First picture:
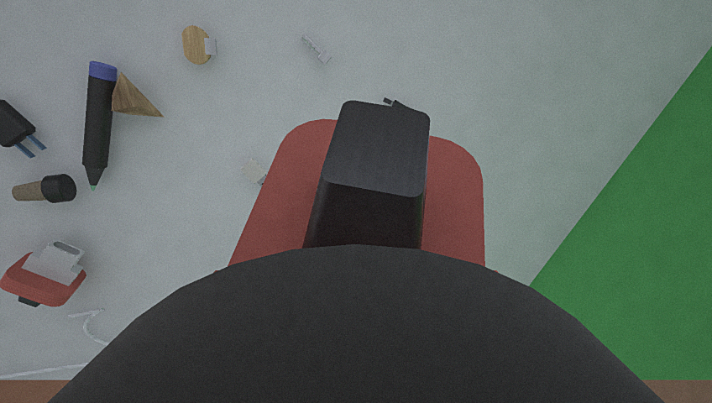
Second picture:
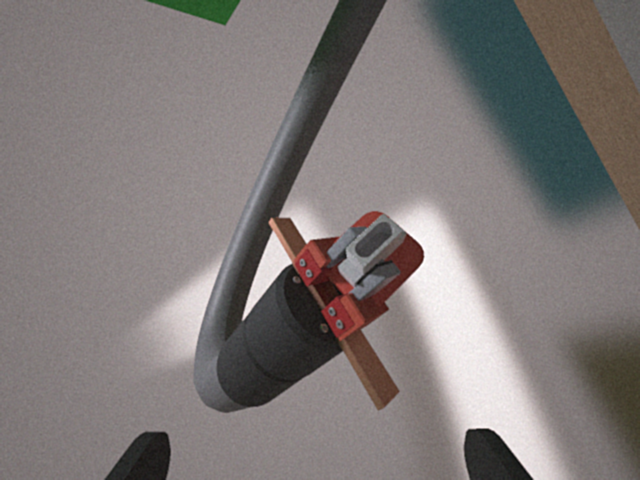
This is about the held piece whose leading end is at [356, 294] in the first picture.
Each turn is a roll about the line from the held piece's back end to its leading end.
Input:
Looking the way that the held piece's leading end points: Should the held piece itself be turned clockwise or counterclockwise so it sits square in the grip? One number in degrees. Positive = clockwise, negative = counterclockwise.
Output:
-11
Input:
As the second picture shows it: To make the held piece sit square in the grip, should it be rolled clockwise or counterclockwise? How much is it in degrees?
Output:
11° clockwise
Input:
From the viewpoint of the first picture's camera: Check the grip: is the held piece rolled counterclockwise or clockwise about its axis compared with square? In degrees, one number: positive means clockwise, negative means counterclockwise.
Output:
11
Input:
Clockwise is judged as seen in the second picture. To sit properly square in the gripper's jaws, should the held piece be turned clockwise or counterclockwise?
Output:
clockwise
